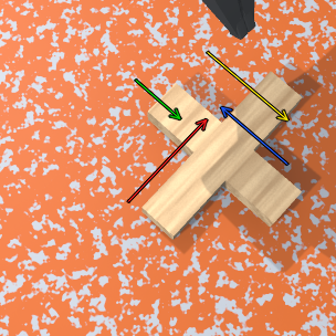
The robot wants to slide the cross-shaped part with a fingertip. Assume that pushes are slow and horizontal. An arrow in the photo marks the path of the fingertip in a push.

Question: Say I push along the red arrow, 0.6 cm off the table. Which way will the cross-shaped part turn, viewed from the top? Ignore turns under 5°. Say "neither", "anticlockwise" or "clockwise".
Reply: clockwise
